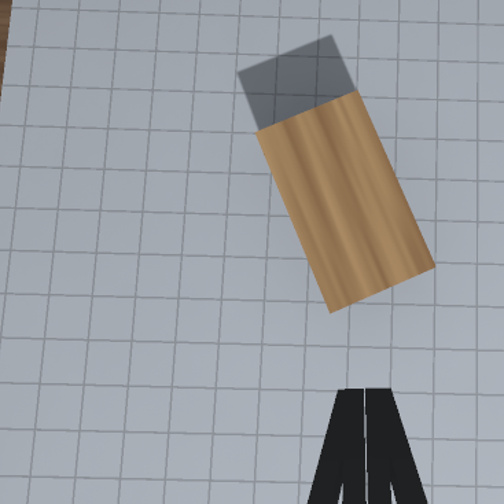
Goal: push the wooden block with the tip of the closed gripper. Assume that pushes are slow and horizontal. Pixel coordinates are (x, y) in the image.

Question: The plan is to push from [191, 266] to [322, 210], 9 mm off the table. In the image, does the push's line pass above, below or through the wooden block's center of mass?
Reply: Through it

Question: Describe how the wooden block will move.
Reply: It slides along with almost no turn.
